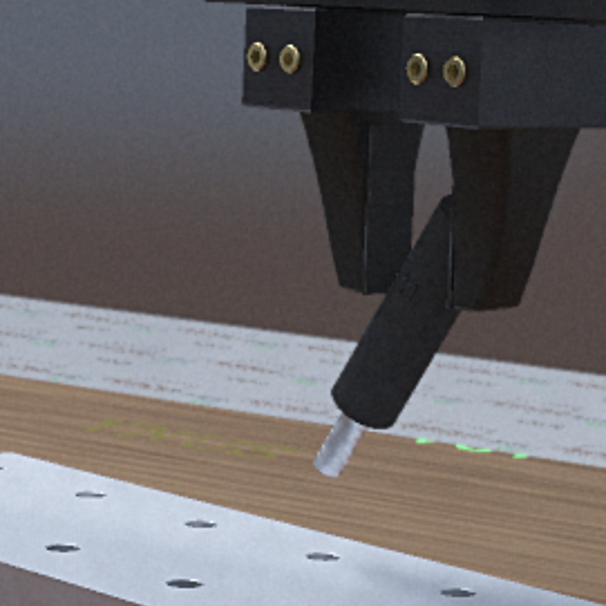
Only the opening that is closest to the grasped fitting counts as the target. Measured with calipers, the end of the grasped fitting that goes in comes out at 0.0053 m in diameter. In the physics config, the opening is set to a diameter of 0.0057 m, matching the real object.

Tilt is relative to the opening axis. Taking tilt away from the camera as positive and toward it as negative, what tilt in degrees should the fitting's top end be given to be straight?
+24°

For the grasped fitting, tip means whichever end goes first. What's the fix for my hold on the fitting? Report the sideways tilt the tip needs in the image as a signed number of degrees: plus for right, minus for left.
24°

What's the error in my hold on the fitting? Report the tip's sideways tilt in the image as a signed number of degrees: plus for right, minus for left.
-24°
